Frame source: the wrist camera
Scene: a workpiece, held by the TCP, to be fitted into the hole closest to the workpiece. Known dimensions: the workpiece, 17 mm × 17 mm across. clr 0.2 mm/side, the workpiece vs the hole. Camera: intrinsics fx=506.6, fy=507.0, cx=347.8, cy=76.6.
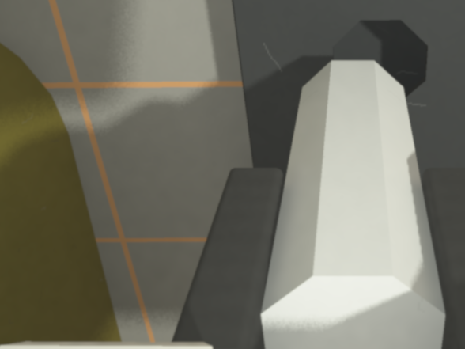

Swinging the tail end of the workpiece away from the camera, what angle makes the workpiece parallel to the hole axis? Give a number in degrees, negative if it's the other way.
0
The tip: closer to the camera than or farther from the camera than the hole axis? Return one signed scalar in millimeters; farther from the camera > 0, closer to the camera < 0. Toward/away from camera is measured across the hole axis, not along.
3
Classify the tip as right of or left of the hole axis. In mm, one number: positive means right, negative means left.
-5
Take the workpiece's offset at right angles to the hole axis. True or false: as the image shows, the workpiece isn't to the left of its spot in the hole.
False
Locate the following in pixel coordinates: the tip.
(352, 105)
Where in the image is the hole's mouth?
(380, 64)
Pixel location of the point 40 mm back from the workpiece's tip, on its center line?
(353, 306)
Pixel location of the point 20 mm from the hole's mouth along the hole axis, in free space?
(386, 122)
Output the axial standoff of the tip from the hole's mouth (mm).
10 mm
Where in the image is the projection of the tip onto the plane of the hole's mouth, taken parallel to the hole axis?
(352, 79)
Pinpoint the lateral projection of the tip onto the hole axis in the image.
(382, 89)
